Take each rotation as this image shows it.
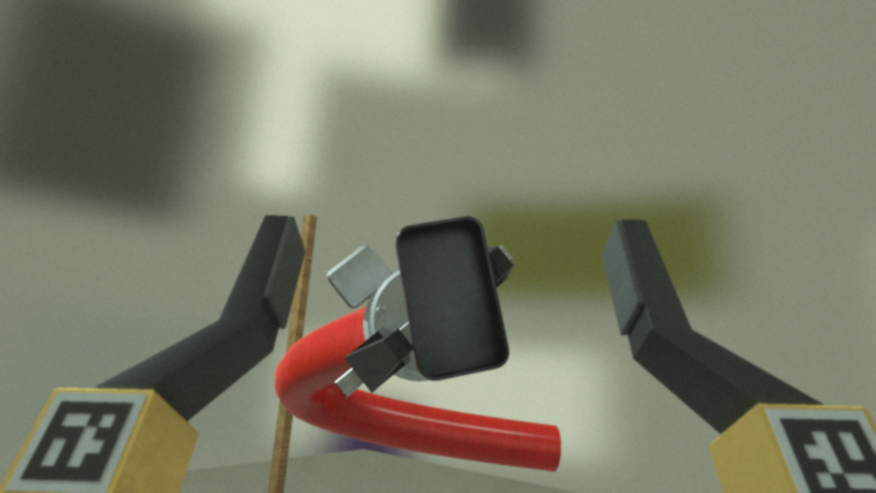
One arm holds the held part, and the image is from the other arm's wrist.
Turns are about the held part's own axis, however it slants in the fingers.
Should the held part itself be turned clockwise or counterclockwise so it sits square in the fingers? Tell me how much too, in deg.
28.7 deg counterclockwise
